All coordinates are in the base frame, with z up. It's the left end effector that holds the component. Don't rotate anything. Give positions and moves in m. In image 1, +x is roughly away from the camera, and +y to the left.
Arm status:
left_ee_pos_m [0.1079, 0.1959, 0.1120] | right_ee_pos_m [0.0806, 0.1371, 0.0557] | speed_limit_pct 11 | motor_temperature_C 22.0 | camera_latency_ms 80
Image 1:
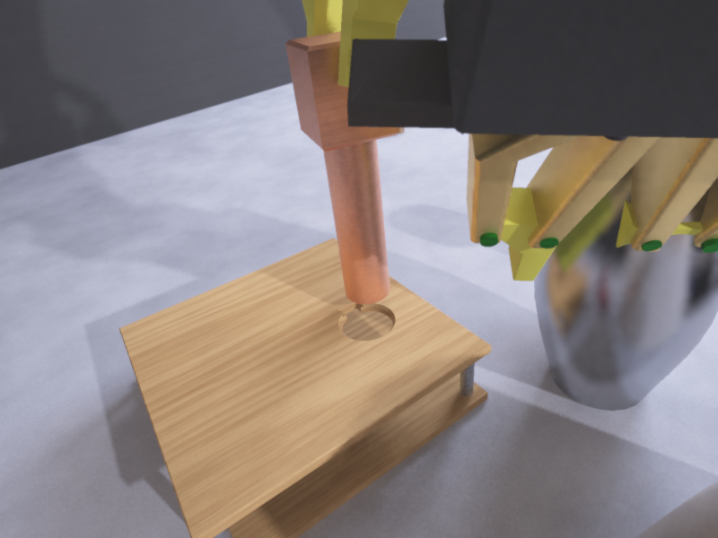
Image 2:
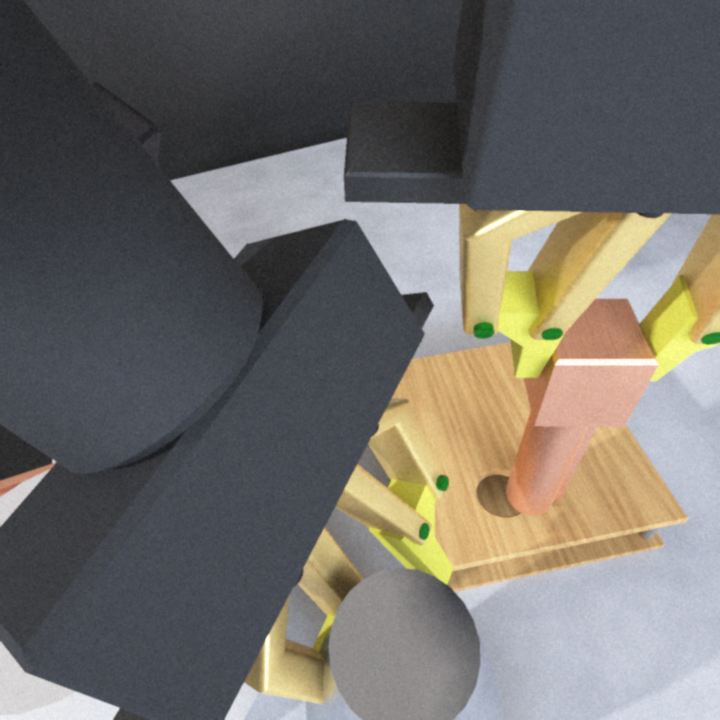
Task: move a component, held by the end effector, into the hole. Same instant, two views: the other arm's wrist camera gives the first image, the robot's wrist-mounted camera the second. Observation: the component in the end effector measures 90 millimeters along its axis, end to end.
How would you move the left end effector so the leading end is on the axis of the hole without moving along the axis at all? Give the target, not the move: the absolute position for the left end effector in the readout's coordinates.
[0.0982, 0.1977, 0.1120]

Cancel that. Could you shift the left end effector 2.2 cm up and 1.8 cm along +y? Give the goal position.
[0.1079, 0.2139, 0.1340]
